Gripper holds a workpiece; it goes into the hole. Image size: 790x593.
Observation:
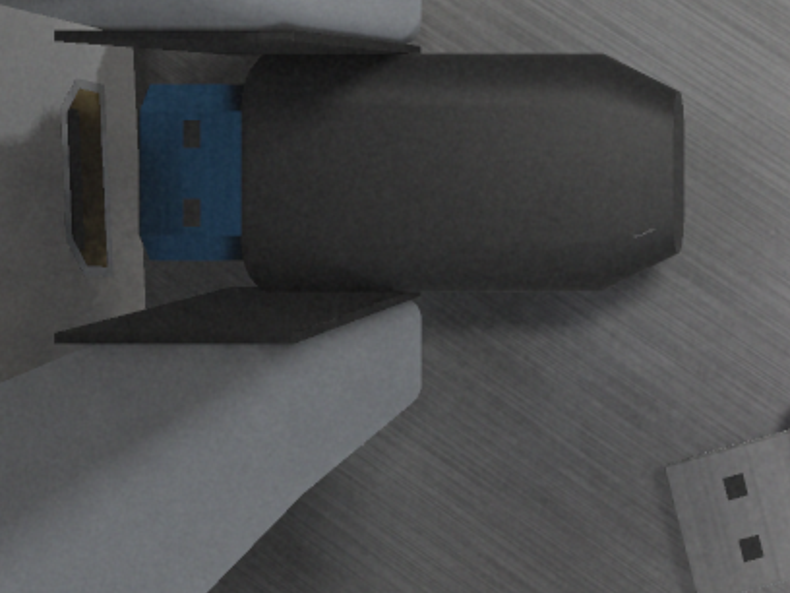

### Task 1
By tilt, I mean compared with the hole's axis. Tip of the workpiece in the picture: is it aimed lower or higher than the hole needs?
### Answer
higher
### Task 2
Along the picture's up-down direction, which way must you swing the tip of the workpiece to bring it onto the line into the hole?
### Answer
Downward
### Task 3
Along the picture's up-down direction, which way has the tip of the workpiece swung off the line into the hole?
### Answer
Upward
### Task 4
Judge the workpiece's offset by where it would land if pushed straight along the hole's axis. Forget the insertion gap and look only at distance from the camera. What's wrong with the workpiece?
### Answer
Too far from the camera.
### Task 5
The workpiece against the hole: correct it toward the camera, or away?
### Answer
toward the camera
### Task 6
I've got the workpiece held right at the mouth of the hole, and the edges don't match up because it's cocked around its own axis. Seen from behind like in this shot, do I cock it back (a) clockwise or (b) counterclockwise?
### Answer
a
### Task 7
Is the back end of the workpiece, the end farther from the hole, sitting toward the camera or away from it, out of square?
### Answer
Away from it
